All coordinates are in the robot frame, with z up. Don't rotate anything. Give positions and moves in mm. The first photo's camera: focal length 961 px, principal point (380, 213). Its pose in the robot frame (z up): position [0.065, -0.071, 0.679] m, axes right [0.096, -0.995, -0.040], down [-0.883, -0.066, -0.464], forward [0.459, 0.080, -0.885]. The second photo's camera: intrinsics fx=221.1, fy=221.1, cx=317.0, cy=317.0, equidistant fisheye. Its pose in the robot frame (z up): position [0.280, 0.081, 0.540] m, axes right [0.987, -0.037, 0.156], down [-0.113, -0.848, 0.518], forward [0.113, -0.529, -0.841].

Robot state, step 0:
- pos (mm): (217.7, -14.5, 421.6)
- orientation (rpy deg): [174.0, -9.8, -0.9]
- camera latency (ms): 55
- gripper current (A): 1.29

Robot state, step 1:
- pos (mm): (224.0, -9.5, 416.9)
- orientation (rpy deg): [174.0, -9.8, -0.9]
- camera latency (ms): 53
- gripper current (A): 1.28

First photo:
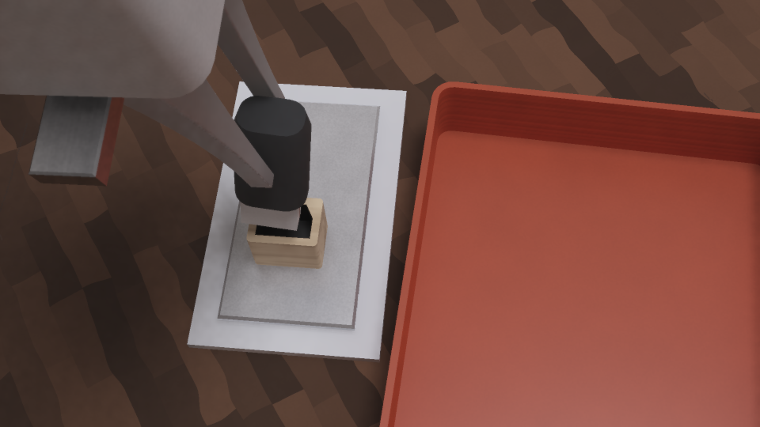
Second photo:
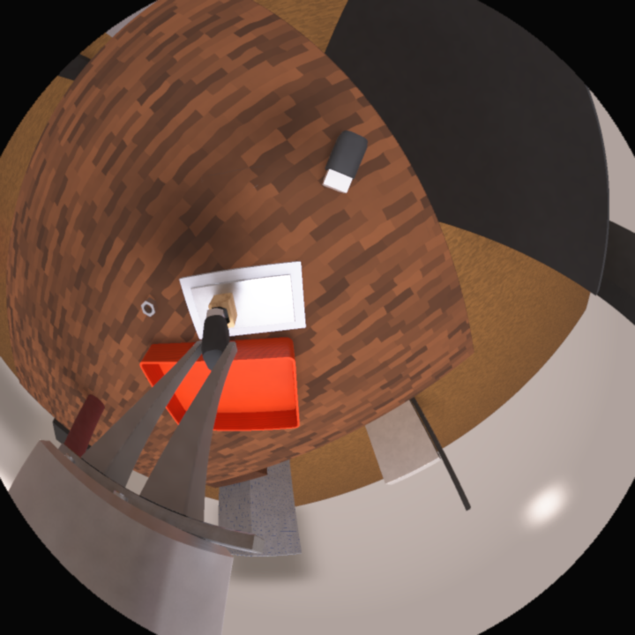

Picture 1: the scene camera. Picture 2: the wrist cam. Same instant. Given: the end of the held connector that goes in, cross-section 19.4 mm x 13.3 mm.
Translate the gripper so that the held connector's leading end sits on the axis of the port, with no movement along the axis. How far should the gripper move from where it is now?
(1.0, -3.4, 0.0)
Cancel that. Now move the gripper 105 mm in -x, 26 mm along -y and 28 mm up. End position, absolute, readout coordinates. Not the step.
(119.0, -35.5, 444.9)
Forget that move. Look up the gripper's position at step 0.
(217.7, -14.5, 421.6)
